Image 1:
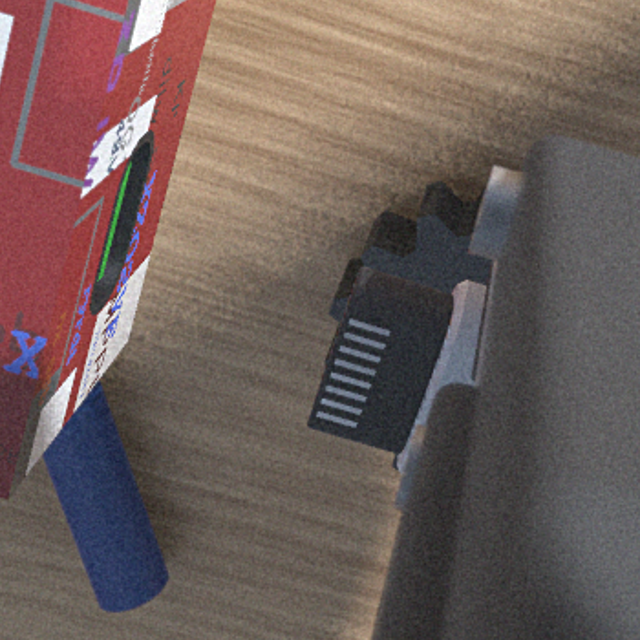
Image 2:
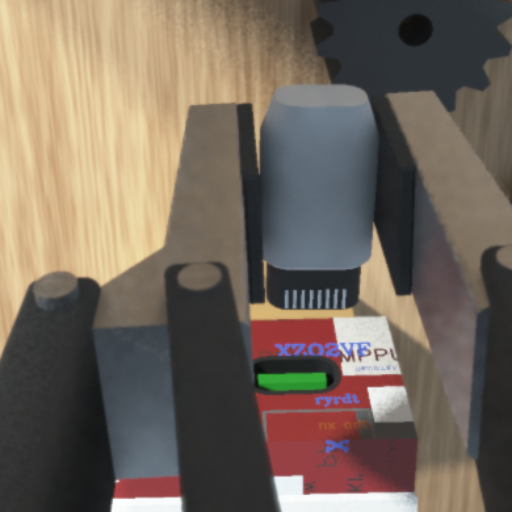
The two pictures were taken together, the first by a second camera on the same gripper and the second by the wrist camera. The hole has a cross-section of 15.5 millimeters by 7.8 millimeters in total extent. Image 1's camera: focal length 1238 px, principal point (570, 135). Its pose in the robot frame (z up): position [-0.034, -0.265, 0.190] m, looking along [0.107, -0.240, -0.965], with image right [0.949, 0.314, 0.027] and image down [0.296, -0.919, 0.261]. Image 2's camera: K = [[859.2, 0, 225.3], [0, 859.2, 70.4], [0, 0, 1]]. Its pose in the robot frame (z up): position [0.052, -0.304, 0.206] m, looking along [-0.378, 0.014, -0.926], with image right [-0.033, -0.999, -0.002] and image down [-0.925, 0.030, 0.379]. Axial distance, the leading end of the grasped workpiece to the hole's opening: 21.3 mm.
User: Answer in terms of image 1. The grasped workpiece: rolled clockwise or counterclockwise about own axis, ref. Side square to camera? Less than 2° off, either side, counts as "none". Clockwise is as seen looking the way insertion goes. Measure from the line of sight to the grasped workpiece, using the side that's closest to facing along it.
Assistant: counterclockwise
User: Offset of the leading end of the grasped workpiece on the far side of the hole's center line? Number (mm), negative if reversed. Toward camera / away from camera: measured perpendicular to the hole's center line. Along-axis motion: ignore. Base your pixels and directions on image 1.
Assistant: -4
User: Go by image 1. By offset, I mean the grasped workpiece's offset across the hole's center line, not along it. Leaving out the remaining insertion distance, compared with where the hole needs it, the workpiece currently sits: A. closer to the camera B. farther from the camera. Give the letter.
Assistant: A
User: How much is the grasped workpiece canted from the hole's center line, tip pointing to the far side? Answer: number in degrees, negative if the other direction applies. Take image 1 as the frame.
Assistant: -2.3
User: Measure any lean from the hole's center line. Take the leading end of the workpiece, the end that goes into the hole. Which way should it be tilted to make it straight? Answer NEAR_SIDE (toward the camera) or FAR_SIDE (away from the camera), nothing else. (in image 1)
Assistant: FAR_SIDE
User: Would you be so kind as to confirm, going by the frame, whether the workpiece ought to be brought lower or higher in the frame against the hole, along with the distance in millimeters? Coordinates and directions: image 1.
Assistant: Higher, 5 mm
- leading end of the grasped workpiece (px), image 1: (333, 346)
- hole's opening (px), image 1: (122, 222)
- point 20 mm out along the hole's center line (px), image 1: (338, 286)
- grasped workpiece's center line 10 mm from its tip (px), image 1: (441, 379)
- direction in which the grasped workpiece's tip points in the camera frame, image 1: [-0.94, -0.32, -0.14]
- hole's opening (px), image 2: (292, 374)
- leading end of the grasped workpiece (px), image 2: (312, 296)
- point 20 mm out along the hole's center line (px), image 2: (291, 282)
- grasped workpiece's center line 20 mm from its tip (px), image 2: (316, 188)
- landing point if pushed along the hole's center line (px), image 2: (311, 398)
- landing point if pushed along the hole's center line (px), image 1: (92, 277)
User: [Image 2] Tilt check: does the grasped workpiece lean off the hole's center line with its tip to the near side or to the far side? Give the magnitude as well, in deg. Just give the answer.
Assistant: near side, 1.8°
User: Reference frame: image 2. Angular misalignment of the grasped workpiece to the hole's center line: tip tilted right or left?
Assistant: left
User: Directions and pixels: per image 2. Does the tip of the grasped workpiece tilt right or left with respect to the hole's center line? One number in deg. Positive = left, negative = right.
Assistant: 1.7
